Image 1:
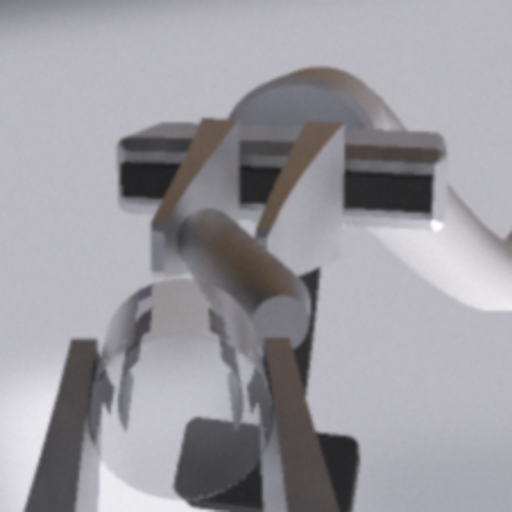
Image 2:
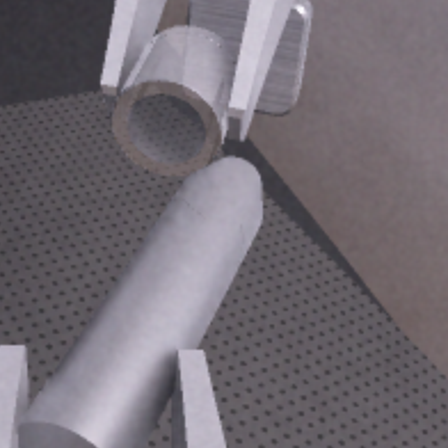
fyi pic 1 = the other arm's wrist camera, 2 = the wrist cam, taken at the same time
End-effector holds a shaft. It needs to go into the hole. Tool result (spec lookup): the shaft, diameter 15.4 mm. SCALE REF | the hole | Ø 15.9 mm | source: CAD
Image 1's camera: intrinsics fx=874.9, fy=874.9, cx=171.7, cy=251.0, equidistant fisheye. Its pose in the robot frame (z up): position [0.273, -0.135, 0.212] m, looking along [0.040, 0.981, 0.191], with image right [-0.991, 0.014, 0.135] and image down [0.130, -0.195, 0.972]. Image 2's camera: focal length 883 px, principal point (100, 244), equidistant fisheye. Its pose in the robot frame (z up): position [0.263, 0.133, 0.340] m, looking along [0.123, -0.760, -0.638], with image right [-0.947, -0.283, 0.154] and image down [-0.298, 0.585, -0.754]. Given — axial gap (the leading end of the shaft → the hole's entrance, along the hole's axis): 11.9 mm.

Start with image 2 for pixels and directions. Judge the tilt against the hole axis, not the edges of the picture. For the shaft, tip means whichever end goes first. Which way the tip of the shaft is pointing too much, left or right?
It points too much to the right.
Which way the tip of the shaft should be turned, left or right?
It should be turned to the left.
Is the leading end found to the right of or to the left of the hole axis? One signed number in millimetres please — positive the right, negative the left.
15.6
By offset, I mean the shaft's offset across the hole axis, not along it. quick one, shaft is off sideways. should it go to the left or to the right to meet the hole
to the left
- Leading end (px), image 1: (280, 324)
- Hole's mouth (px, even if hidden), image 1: (180, 351)
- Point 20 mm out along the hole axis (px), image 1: (180, 309)
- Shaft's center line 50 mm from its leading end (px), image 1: (223, 258)
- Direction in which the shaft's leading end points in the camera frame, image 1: [0.13, 0.20, -0.97]
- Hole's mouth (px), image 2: (165, 129)
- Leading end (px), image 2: (235, 179)
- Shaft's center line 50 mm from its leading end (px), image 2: (127, 362)
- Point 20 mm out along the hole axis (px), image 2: (139, 188)
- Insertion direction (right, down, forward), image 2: [0.29, -0.62, 0.73]
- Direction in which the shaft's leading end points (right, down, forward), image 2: [0.41, -0.56, 0.72]
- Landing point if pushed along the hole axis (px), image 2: (246, 144)
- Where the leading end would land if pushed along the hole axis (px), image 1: (289, 351)
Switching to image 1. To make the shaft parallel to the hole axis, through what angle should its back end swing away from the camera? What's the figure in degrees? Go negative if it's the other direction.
-0.8
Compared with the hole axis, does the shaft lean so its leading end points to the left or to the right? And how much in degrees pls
Right, 7.9 deg
